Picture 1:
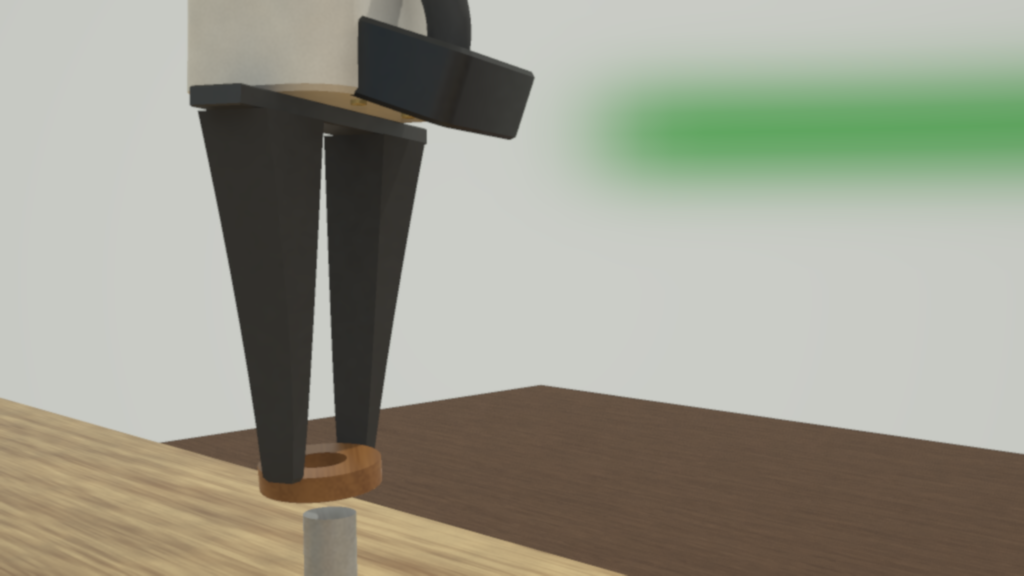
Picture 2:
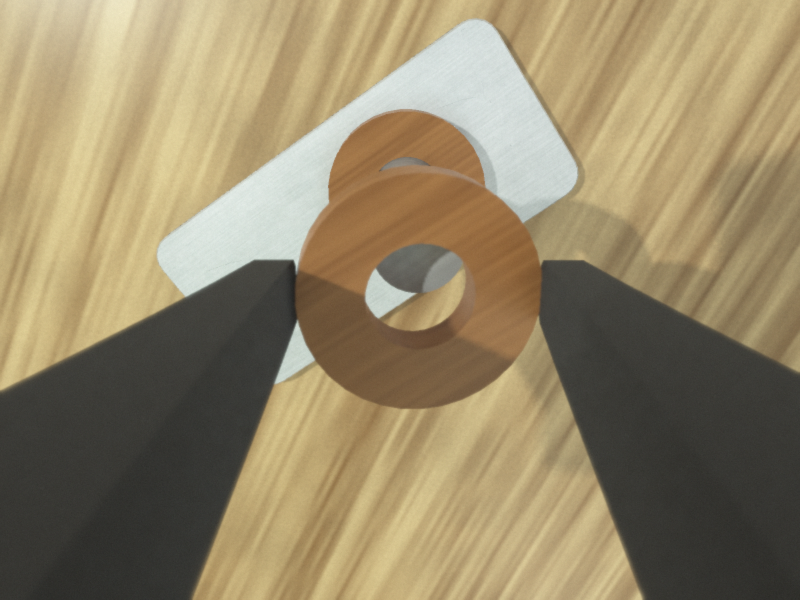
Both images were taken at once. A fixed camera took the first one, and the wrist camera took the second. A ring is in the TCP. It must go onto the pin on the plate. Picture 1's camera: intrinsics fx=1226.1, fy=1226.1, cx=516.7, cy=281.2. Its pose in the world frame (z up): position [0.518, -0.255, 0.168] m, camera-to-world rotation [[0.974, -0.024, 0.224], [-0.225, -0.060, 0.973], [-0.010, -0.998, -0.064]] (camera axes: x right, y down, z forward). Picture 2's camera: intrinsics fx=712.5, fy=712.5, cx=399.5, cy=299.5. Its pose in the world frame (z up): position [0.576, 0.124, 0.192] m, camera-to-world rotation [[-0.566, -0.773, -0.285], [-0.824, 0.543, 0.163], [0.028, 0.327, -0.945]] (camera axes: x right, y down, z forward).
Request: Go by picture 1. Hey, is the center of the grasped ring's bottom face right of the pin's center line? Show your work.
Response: Leading end at (321, 484), pin at (329, 512)
Gap along the axis ≈ 8.9 mm
Pushed straight on, it lands at (321, 511)
Its miss has a component of 7.8 px left
Scale that way ≈ 3.14 px/mm
Offset = 7.8 / 3.14 = 2.5 mm
=> No
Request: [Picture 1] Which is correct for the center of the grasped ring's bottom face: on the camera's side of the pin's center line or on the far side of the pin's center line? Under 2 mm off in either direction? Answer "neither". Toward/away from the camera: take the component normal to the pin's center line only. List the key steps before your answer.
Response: Picture 1: leading end at (321, 484), pin at (329, 512)
Picture 2: leading end at (414, 282), pin at (418, 248)
Let g be the gap along the axis, d the offset away from picture 1's camera, and s the offset to the right in picture 1
s ≈ -2.5 mm
In picture 1 it looks 9.3 mm out along the axis: 0.97 g + 0.24 d = 9.3
In picture 2 it looks -1.8 mm across the axis (right is positive): -0.95 d - 0.33 s = -1.8
Solving: g = 8.9 mm, d = 2.8 mm
=> Far side
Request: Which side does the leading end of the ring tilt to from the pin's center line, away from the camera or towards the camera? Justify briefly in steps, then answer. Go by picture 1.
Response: Leading end at (321, 484)
10 mm back along its center line: (319, 454)
If it were straight, that would be at (320, 453)
The difference has a component of 0.4 px towards the camera
At about 0.62 px/mm, that's 0.4 / 0.62 = 0.6 mm
Its rear end leans asin(0.6 / 10) = 3° that way, so its leading end points away from the camera
=> Away
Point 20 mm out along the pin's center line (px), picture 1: (328, 451)
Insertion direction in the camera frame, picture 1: [0.01, 1.00, 0.06]
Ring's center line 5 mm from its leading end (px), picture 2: (418, 291)
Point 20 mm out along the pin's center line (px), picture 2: (425, 282)
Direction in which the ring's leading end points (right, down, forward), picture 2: [-0.11, -0.33, 0.94]
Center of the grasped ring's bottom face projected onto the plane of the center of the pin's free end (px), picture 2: (411, 267)
